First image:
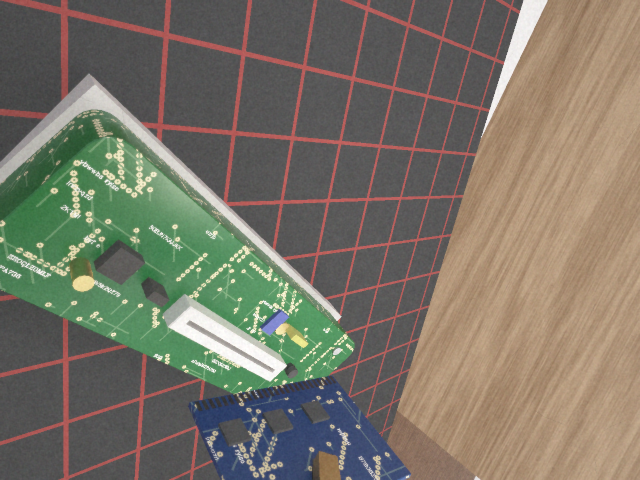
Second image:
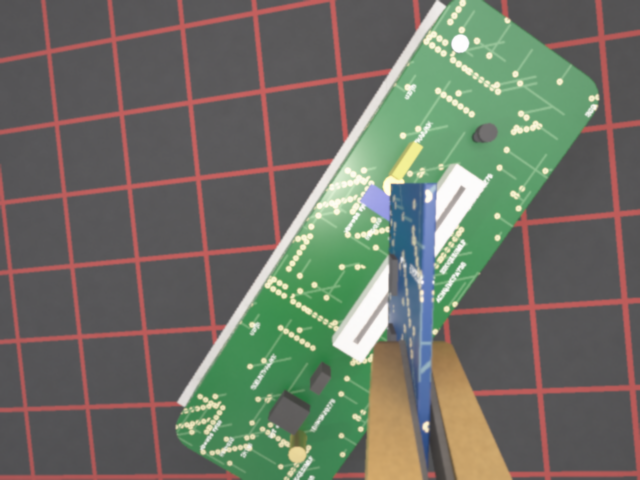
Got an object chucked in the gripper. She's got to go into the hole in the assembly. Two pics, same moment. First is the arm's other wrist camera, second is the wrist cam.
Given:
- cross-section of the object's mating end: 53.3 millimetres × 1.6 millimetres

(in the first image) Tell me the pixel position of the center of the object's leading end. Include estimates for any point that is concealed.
(268, 388)

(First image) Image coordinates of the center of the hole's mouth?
(235, 349)

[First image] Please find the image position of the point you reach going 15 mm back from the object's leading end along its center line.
(291, 424)

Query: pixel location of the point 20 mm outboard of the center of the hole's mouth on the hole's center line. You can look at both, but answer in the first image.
(257, 389)

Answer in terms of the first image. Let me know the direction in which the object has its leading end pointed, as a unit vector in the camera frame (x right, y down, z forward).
[-0.54, -0.48, 0.69]

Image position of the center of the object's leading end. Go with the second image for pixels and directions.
(391, 303)

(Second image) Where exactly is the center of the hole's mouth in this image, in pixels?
(408, 266)

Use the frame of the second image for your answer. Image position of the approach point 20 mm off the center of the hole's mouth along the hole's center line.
(424, 284)

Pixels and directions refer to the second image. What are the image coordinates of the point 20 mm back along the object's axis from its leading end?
(403, 332)

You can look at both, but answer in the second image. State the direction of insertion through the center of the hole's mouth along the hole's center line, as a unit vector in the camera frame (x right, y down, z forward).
[0.00, -0.15, 0.99]

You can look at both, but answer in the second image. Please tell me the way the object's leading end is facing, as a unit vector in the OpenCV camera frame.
[0.05, -0.12, 0.99]

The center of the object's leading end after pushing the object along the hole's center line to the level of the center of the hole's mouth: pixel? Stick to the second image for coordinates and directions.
(375, 275)

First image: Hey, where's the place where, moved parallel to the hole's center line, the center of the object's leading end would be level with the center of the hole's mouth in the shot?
(236, 331)

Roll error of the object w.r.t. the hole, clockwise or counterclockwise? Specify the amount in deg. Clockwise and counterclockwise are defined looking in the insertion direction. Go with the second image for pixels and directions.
counterclockwise, 33°

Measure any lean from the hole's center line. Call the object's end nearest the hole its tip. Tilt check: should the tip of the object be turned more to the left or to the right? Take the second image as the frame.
left

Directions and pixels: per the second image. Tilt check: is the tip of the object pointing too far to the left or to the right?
right

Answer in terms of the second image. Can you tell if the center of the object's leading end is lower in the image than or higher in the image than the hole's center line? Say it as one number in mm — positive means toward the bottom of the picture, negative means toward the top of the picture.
+2.6

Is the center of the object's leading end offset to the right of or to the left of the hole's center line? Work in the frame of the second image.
left

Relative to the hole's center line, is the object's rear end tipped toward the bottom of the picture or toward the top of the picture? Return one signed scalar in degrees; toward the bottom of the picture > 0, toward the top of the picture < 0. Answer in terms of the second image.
-1

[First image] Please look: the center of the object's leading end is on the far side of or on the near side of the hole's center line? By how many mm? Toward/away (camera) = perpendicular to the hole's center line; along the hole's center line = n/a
near side, 8.7 mm
